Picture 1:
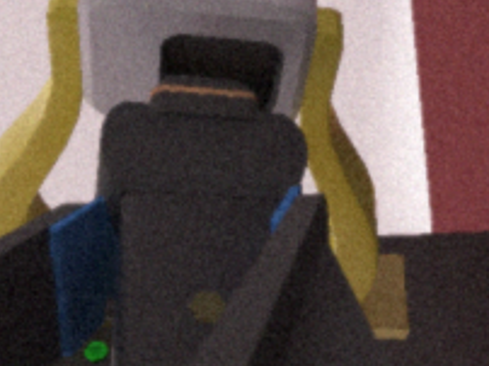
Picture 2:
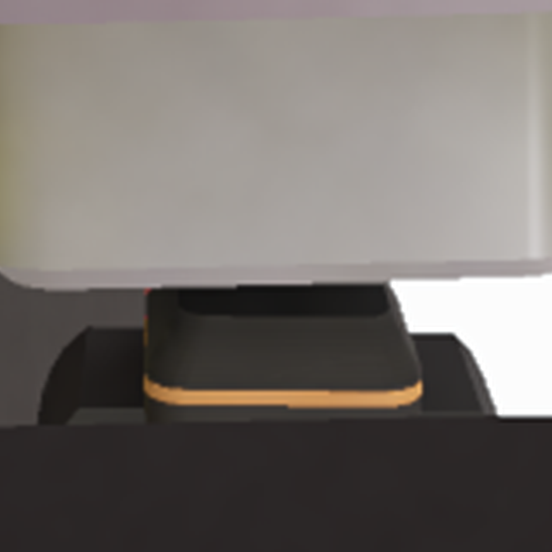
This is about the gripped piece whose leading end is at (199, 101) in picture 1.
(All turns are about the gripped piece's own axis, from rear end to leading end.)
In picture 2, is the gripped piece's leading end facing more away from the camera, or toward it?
toward
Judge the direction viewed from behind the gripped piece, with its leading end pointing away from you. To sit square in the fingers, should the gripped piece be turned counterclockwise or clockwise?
counterclockwise
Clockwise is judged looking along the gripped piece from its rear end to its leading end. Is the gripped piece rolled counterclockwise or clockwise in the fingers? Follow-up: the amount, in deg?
clockwise, 19°
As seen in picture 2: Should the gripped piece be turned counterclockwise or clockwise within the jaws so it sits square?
clockwise
